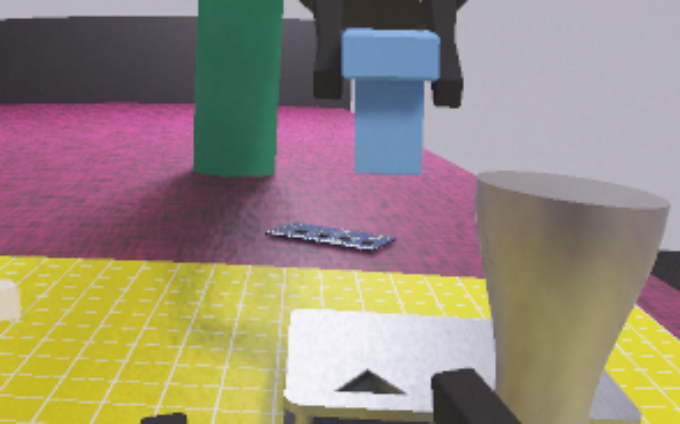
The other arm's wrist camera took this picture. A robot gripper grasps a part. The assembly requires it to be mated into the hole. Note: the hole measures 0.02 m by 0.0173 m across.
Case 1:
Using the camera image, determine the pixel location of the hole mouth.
x=370, y=384
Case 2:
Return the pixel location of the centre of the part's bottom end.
x=387, y=171
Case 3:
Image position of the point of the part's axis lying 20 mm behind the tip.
x=388, y=95
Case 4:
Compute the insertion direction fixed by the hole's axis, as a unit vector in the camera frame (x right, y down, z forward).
[-0.03, 0.94, 0.34]
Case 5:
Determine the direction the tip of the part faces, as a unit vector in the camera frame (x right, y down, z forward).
[0.03, 0.92, 0.40]
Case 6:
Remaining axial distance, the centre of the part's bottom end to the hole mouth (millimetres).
59.2 mm
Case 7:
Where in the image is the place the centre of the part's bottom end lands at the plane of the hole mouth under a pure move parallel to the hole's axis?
x=370, y=380
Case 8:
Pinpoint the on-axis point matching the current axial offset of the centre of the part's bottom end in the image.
x=387, y=172
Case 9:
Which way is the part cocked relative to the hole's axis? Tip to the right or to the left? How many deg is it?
2 degrees right
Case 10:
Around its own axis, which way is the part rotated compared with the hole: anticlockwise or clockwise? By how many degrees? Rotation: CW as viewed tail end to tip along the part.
3 degrees clockwise
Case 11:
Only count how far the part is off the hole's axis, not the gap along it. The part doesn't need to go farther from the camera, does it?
No, it doesn't.
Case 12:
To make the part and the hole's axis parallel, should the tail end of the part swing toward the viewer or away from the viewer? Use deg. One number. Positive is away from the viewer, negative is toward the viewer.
4
